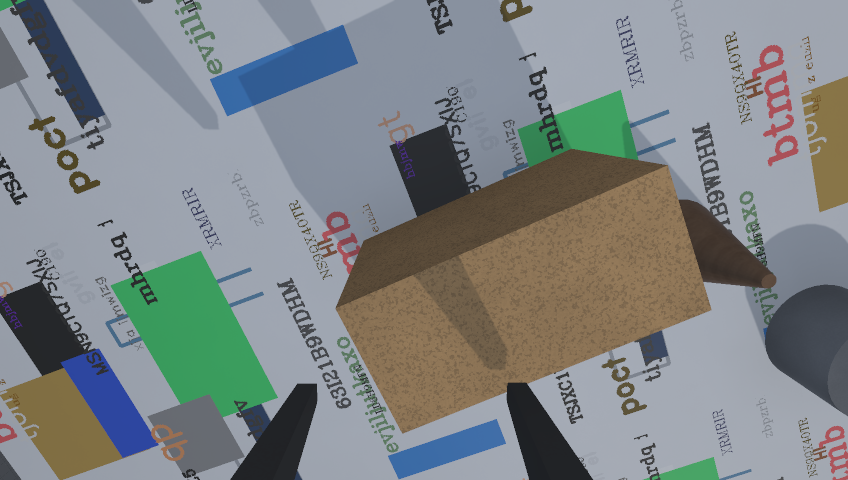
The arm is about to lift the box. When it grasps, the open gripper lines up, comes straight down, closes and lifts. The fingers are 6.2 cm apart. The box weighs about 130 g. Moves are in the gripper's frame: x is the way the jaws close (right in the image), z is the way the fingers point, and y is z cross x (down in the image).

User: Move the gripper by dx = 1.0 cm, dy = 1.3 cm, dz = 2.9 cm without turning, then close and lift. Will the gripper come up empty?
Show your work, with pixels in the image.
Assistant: Open fingertips: (360, 378) and (516, 377)
Their height above the table: 6.6 cm
Way in: clear.
The fingers overlap it by 2.2 cm from their tips.
They meet a corner or a slope.
That's too steep for friction to hold.
Answer: Yes.
